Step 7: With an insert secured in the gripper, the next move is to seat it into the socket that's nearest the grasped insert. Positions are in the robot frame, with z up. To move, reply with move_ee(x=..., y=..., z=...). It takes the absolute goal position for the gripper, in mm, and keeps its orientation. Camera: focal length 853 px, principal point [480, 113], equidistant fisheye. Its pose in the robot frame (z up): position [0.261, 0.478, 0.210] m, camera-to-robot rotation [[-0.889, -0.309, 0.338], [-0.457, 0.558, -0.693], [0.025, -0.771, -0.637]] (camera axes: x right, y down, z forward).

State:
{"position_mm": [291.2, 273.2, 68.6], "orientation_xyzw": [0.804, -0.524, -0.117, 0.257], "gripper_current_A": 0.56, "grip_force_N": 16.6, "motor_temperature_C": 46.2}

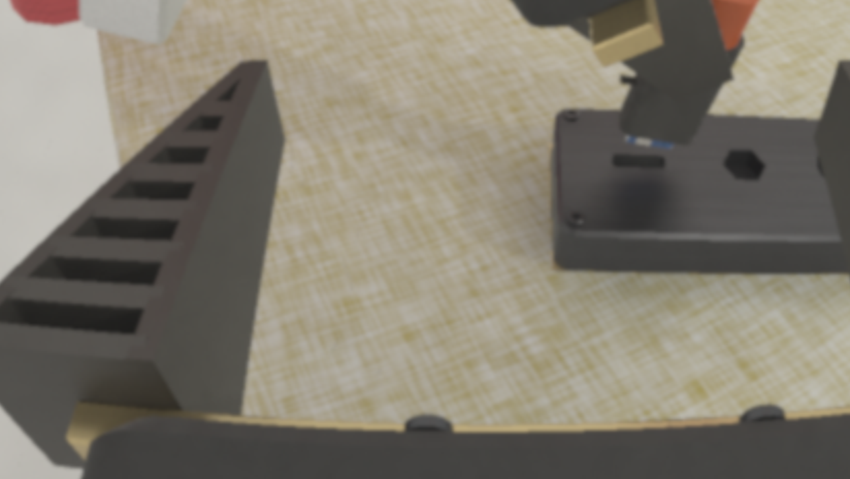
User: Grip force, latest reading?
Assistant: 16.6 N
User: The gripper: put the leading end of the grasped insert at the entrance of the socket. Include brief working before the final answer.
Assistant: Now at [291.2, 273.2, 68.6]
Move by [1.8, 0.4, -9.0]
x: 291.2 + 1.8 = 293.0
y: 273.2 + 0.4 = 273.6
z: 68.6 - 9.0 = 59.6
Final answer: move_ee(x=293.0, y=273.6, z=59.6)
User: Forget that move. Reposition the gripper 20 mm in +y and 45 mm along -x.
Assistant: move_ee(x=246.2, y=293.2, z=68.6)
